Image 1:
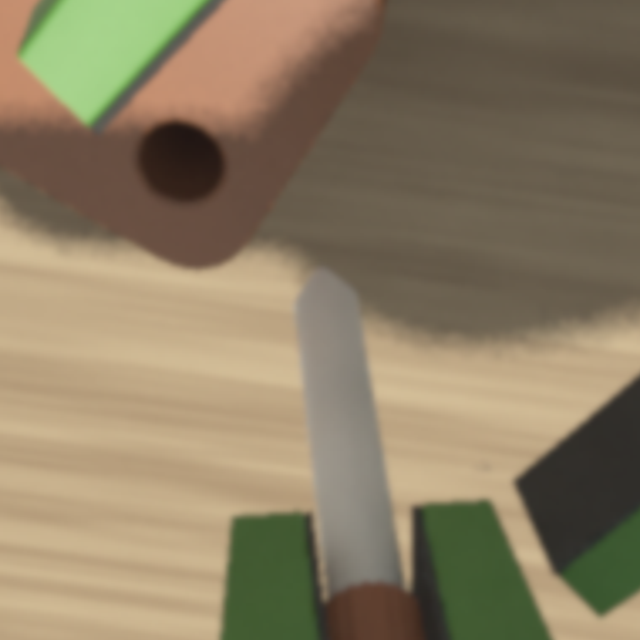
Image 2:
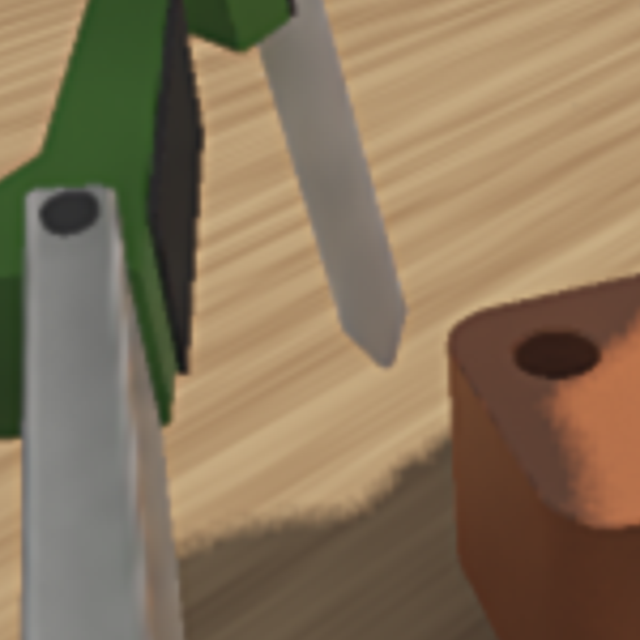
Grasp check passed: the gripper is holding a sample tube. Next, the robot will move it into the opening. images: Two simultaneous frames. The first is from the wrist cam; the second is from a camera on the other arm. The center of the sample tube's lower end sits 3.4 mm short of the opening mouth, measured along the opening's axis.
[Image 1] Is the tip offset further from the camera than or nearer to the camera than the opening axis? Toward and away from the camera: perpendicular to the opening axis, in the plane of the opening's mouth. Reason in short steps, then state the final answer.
Image 1: tip at (321, 274), opening at (180, 164)
Image 2: tip at (387, 363), opening at (556, 351)
Let g be the gap along the axis, d the offset away from image 1's camera, and s the offset to the right in image 1
s ≈ 20.9 mm
In image 1 it looks 5.7 mm out along the axis: 0.48 g + 0.87 d - 0.1 s = 5.7
In image 2 it looks -1.2 mm out along the axis: 0.83 g + 0.44 d - 0.34 s = -1.2
Solving: g = 3.3 mm, d = 7.1 mm
Final answer: Further
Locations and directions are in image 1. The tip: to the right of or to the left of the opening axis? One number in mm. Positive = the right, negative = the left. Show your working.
Tip at (321, 274), opening at (180, 164)
Gap along the axis ≈ 3.4 mm
Pushed straight in, it lands at (324, 260)
Its miss has a component of 164.3 px to the right
Scale that way ≈ 7.85 px/mm
Offset = 164.3 / 7.85 = 20.9 mm
Final answer: 20.9
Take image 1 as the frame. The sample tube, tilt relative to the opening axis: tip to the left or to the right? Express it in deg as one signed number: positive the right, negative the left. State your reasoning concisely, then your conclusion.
Tip at (321, 274)
50 mm back along its center line: (358, 539)
If it were straight, that would be at (274, 519)
The difference has a component of 87.9 px to the right
At about 9.43 px/mm, that's 87.9 / 9.43 = 9.3 mm
Its back end leans asin(9.3 / 50) = 11° that way, so its tip points to the left
Final answer: -11
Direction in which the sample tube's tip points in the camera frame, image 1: [-0.09, -0.73, 0.68]
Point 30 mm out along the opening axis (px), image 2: (553, 140)
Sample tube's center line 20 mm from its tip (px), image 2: (349, 232)
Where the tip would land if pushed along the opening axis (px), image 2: (388, 386)
